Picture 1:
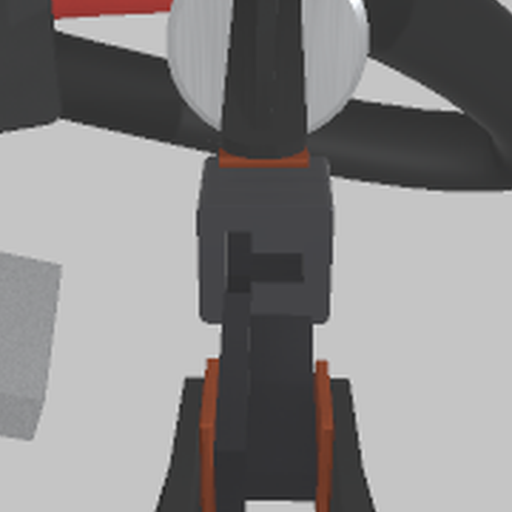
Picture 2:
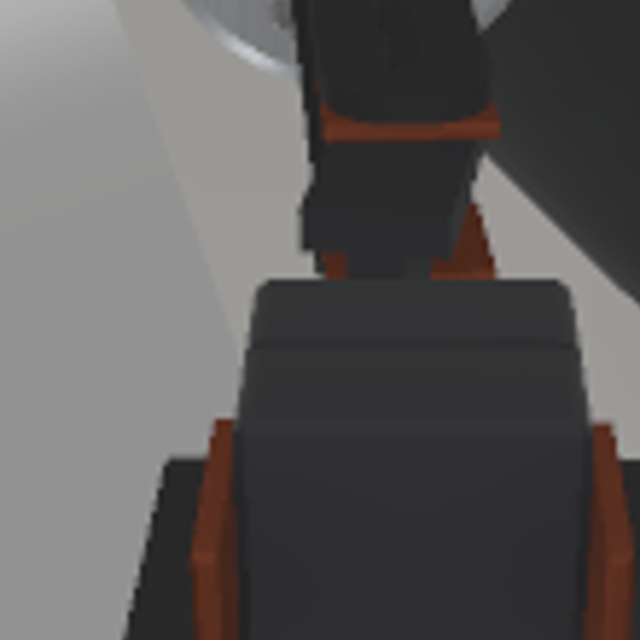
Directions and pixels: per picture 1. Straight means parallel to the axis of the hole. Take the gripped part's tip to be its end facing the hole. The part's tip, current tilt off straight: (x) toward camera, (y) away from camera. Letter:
x

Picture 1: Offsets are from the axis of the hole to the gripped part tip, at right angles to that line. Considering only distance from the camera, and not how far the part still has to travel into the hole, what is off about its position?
It is too close to the camera
